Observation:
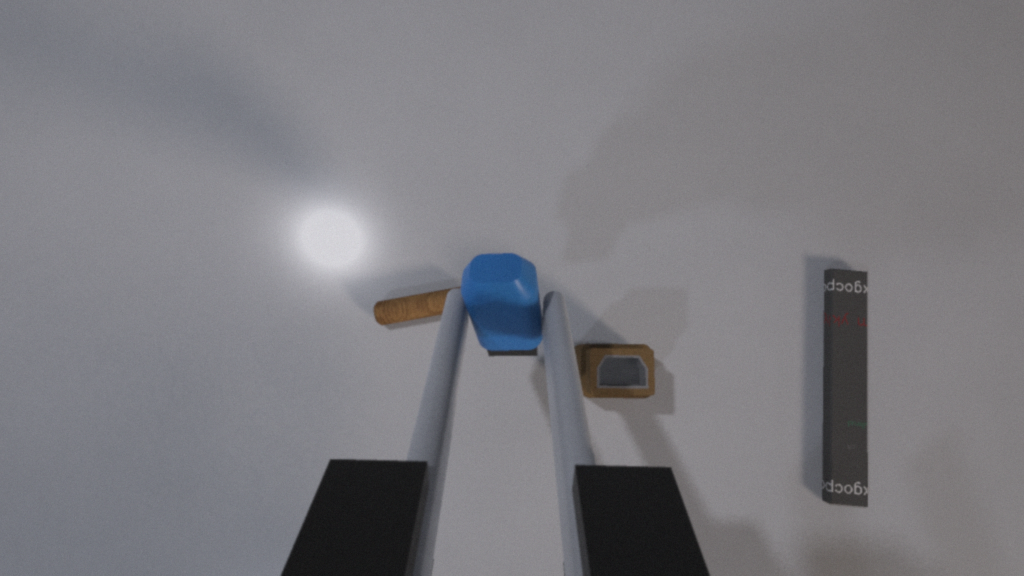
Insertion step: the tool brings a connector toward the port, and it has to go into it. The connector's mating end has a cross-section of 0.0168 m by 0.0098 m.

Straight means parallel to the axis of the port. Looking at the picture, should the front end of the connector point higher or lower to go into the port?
higher
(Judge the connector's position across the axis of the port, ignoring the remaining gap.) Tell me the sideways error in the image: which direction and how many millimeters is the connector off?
Left, 41 mm
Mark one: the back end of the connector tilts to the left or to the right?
left
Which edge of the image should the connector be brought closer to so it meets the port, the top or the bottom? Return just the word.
bottom
